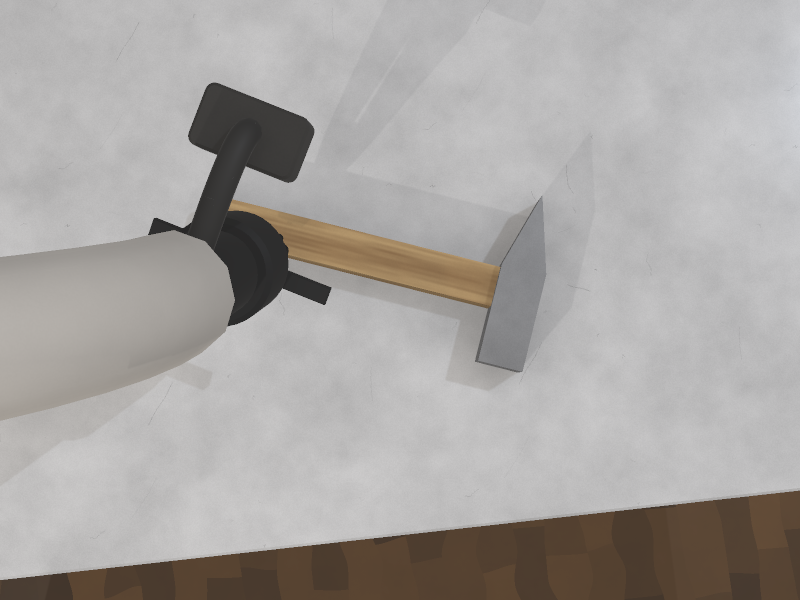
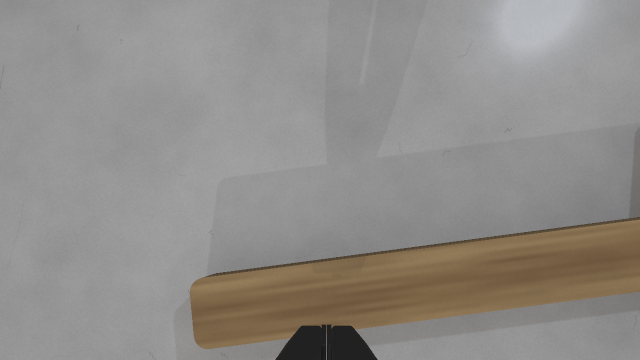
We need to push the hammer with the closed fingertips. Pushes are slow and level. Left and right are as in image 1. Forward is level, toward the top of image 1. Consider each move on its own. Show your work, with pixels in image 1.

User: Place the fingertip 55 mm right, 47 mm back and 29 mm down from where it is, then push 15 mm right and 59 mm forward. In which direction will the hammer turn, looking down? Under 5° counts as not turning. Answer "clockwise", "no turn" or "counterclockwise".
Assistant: Center of mass: (497, 294)
Path: (355, 321) to (377, 235)
Looking along the push, its line passes 89 mm left of the center of mass.
Pushing on the left turns it clockwise.
Answer: clockwise

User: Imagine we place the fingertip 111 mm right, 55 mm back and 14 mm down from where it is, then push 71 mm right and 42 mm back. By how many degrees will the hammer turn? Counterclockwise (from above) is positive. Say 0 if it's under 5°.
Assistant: Center of mass: (497, 294)
Path: (439, 331) to (547, 394)
Looking along the push, its line passes 42 mm right of the center of mass.
Pushing on the right turns it counterclockwise.
Answer: 30

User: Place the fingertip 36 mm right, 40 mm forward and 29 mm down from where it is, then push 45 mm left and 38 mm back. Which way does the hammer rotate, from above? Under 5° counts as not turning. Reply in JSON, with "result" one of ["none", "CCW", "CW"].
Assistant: Center of mass: (497, 294)
Path: (328, 194) to (262, 249)
Looking along the push, its line passes 127 mm right of the center of mass.
Pushing on the right turns it counterclockwise.
Answer: {"result": "CCW"}

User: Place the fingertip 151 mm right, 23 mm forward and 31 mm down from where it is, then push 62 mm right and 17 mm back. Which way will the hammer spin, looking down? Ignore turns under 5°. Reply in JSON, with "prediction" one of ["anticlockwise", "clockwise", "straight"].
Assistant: Center of mass: (497, 294)
Path: (496, 219) to (586, 244)
Looking along the push, its line passes 50 mm left of the center of mass.
Pushing on the left turns it clockwise.
Answer: {"prediction": "clockwise"}

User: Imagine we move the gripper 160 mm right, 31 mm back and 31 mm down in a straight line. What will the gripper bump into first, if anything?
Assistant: Path of the gripper's tip: (269, 246) to (510, 297)
Height above the table: 37 mm to 7 mm
After 73 mm, a finger hits the hammer at (373, 276).
Answer: The hammer

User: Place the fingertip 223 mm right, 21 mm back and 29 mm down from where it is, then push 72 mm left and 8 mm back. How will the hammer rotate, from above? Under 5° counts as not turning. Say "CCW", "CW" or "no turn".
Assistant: Center of mass: (497, 294)
Path: (603, 282) to (497, 294)
The line of the push goes through the center of mass.
That leaves almost no lever to turn it.
Answer: no turn

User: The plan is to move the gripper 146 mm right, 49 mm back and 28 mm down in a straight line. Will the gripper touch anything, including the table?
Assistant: Path of the gripper's tip: (269, 246) to (491, 324)
Height above the table: 37 mm to 9 mm
After 139 mm, a finger hits the hammer at (487, 322).
Answer: Yes
